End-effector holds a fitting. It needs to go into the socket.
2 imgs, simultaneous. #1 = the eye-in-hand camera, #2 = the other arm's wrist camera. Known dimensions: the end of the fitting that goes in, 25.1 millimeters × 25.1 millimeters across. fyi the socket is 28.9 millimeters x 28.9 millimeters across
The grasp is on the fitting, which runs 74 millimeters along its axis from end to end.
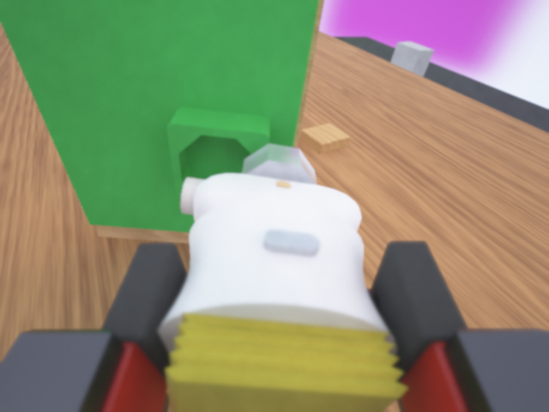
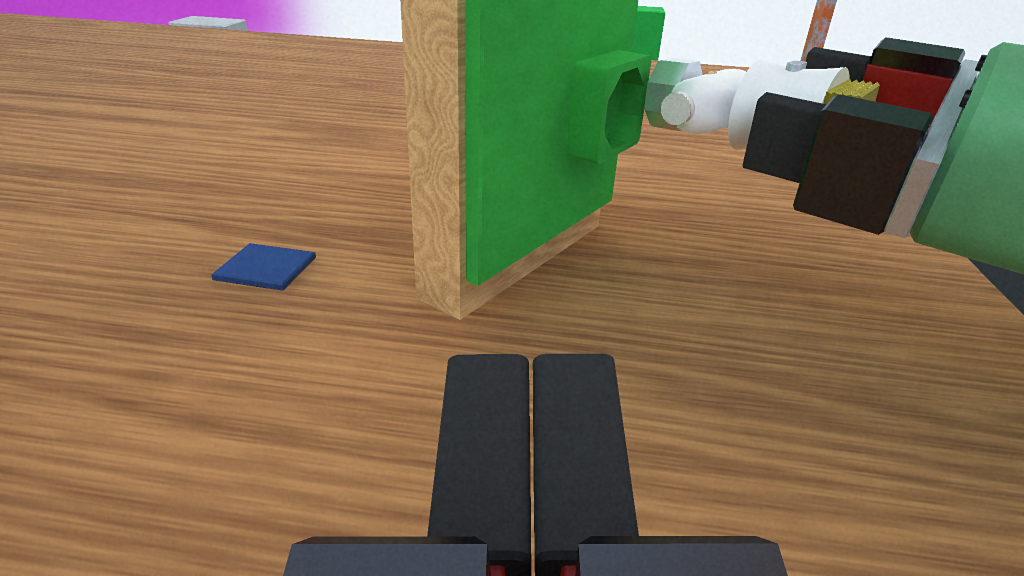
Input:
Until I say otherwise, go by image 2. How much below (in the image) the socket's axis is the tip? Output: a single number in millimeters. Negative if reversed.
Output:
-8.9
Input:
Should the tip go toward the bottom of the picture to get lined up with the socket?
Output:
Yes
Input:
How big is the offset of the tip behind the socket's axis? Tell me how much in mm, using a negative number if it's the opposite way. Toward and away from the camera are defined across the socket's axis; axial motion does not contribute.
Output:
19.9
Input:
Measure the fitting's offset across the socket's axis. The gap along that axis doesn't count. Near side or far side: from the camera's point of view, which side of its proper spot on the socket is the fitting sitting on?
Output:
Far side
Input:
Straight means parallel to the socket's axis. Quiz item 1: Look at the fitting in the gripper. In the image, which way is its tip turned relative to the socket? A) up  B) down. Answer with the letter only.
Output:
B
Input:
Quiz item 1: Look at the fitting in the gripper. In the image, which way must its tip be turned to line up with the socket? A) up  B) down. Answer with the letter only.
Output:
A
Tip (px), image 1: [277, 175]
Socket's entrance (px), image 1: [219, 171]
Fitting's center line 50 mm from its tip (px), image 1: [278, 291]
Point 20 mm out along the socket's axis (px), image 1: [210, 206]
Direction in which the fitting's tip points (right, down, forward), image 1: [0.00, -0.62, 0.78]
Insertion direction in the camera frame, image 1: [0.01, -0.66, 0.75]
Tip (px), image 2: [659, 91]
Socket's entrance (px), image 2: [624, 109]
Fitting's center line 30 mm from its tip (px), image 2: [733, 102]
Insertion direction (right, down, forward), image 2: [-0.80, -0.34, 0.49]
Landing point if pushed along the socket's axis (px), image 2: [651, 90]
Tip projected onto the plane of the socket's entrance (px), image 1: [277, 170]
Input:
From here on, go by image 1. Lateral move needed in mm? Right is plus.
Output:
-21.4 mm
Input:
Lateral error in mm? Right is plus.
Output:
21.4 mm
